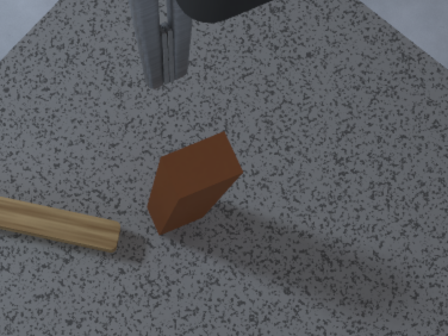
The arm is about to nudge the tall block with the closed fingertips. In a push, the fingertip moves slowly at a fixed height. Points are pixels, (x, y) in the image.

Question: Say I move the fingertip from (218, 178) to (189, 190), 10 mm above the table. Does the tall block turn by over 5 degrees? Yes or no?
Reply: Yes
